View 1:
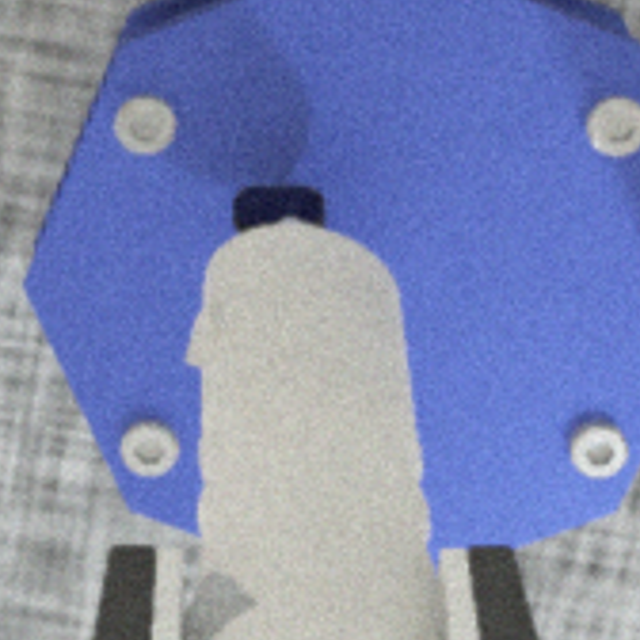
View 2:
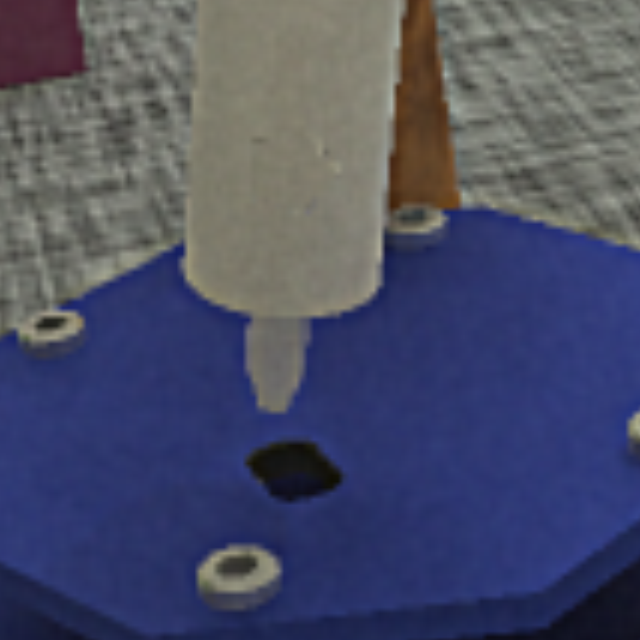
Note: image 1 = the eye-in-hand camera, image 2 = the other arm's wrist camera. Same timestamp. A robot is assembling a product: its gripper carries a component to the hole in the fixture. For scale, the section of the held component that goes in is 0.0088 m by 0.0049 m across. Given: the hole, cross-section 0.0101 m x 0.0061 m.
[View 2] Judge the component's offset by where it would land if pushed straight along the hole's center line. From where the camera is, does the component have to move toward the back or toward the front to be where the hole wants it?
front
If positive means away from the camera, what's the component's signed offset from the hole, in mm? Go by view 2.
+2.0 mm
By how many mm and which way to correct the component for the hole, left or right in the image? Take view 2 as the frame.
0.8 mm right
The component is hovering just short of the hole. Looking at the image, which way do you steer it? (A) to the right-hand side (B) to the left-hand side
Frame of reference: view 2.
A
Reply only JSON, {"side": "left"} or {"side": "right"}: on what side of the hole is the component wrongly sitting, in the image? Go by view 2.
{"side": "left"}
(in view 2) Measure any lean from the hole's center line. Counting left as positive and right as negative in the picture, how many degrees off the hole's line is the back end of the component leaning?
-11°
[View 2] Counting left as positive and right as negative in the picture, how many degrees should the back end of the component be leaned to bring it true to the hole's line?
11°
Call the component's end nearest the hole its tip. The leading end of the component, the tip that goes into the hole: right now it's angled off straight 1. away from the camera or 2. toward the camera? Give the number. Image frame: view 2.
2
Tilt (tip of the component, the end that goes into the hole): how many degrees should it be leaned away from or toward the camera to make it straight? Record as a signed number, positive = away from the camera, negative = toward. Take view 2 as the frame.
4°
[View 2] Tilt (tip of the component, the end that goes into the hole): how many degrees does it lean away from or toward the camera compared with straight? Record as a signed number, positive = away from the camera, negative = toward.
-4°
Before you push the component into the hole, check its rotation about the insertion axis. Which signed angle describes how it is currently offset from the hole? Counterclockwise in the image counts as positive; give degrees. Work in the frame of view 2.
-22°
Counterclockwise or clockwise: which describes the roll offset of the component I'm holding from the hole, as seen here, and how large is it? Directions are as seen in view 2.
Clockwise, 22°.
